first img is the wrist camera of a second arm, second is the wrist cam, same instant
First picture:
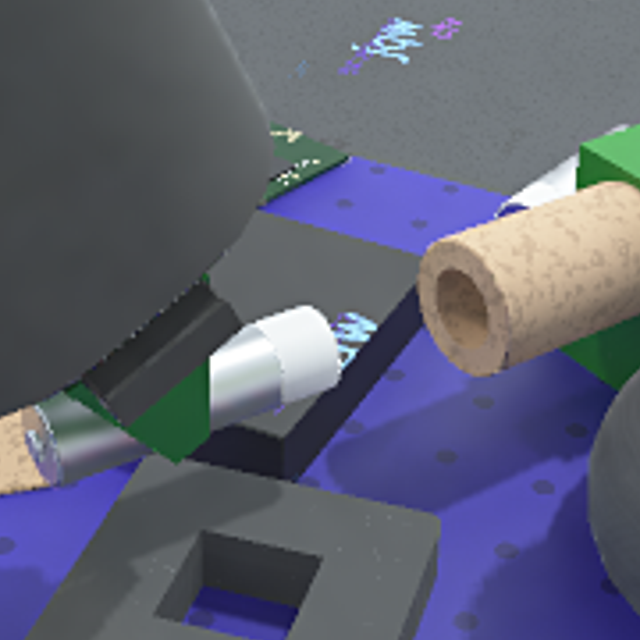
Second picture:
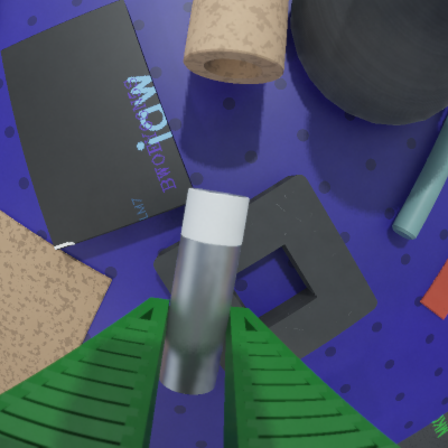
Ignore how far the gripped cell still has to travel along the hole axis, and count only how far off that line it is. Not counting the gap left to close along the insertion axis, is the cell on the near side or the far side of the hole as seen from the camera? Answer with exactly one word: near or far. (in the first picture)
near

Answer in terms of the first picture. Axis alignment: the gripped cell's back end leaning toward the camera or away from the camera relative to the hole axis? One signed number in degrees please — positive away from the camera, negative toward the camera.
+2

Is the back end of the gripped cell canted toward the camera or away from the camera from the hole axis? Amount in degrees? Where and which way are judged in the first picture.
Away, 2°

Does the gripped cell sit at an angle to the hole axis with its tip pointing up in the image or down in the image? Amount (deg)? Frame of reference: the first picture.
Down, 1°

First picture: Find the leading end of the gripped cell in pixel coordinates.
(319, 346)

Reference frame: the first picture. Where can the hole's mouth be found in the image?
(461, 309)

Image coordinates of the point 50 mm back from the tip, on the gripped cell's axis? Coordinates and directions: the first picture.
(39, 444)

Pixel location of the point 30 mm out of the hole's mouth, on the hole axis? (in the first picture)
(323, 361)

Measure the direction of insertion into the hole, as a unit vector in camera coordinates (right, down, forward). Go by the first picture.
[0.80, -0.30, 0.53]

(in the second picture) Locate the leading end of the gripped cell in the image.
(219, 192)

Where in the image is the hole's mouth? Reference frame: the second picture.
(233, 69)

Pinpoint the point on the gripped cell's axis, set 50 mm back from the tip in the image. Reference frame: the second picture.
(186, 381)

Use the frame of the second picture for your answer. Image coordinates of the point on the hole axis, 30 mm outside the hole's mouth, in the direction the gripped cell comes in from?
(219, 187)

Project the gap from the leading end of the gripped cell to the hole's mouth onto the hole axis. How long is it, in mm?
31.1 mm

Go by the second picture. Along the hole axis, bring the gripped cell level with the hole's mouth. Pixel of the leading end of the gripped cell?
(234, 65)

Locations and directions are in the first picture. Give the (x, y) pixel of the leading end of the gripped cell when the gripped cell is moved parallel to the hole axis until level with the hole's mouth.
(463, 292)
